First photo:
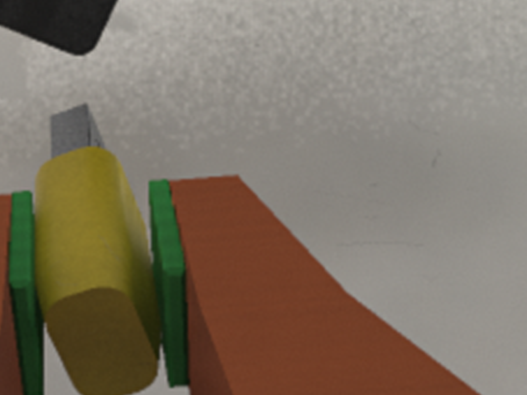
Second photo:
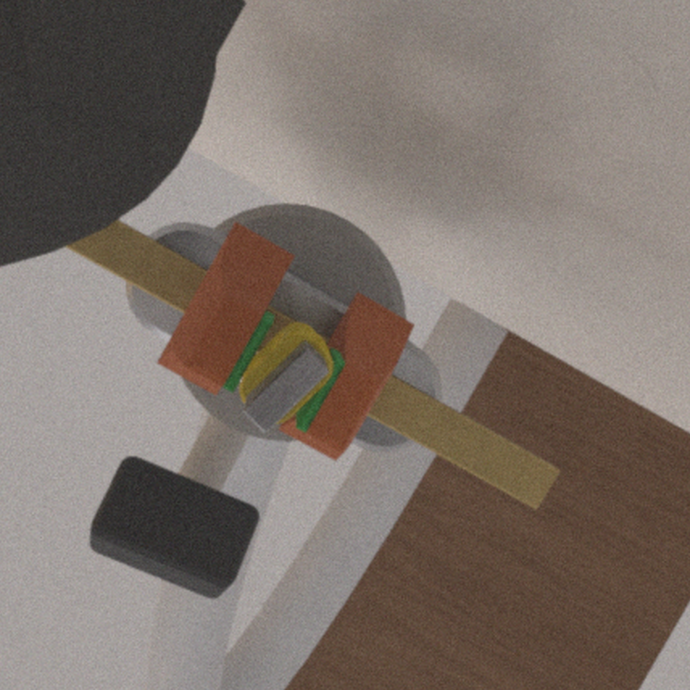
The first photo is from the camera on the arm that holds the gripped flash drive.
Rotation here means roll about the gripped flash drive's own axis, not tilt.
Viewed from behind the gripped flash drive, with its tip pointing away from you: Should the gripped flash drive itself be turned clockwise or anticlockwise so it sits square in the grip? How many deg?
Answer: Clockwise, 16 degrees
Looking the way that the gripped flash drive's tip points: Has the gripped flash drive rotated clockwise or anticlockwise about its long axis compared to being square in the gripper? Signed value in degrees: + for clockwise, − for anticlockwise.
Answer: -16
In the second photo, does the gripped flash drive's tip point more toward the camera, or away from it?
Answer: Toward
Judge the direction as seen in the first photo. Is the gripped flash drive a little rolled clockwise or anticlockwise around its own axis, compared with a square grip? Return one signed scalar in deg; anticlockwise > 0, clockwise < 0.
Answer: 16
